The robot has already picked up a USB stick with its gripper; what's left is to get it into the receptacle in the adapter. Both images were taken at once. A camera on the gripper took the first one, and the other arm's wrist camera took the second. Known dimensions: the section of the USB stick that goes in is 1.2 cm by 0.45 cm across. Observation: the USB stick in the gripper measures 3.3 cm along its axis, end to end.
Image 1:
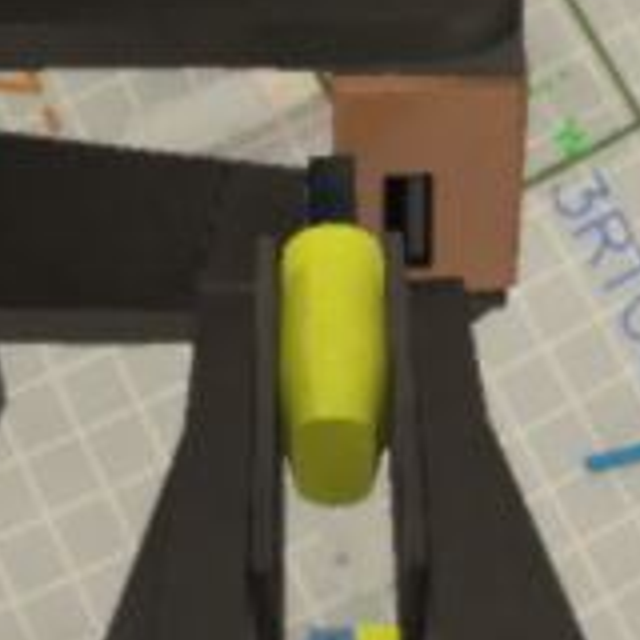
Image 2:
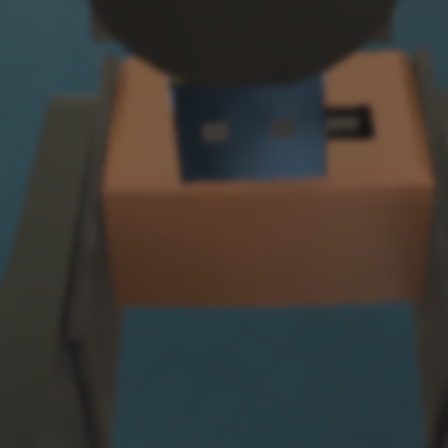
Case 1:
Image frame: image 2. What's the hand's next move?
Move the USB stick 0.43 cm to the right and 0.74 cm further from the camera. Then guide it straight in.
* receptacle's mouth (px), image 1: (408, 223)
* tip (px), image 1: (333, 203)
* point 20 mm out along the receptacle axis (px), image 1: (420, 370)
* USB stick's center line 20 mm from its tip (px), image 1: (333, 348)
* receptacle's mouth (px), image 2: (303, 124)
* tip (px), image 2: (253, 164)
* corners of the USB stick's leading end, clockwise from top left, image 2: (181, 149), (324, 142), (327, 179), (179, 186)
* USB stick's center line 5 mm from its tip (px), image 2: (249, 118)
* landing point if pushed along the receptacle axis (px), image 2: (253, 180)
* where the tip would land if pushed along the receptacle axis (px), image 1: (332, 191)
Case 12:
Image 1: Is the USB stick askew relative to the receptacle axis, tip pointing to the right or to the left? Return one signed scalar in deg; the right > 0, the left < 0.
1
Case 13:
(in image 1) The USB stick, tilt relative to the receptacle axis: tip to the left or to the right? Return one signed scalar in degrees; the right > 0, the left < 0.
1
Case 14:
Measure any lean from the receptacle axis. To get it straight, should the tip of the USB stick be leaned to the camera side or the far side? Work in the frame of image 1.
Lean it 2° to the camera side.
